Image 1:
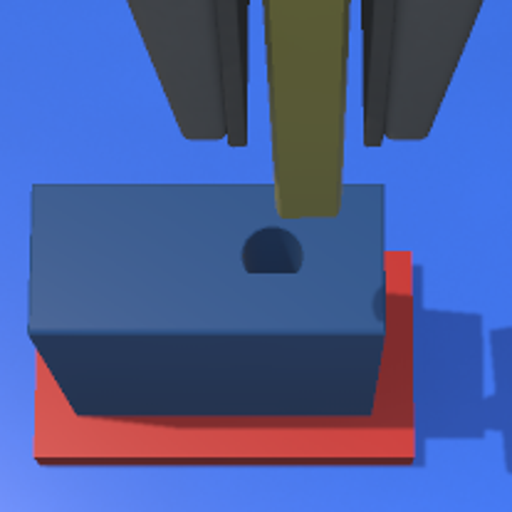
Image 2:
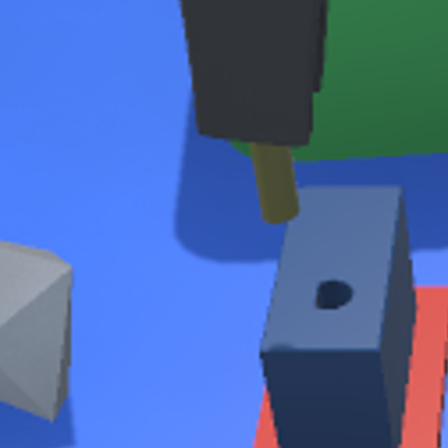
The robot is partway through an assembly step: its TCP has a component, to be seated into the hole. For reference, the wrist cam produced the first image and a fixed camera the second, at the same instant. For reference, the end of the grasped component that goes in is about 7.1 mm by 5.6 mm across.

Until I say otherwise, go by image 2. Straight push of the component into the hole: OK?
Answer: Not yet. Move the component 6.2 mm to the right and 3.2 mm away from the viewer. Then slide it straight in.
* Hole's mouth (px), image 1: (272, 255)
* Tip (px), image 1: (308, 200)
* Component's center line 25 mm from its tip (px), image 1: (306, 31)
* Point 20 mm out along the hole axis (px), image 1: (267, 163)
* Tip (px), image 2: (277, 210)
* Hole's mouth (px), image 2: (330, 294)
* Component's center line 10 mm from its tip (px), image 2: (269, 160)
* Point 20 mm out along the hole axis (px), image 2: (315, 202)
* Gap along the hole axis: 21.9 mm
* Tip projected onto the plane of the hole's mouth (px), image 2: (296, 311)
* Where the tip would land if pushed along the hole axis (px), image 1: (307, 295)
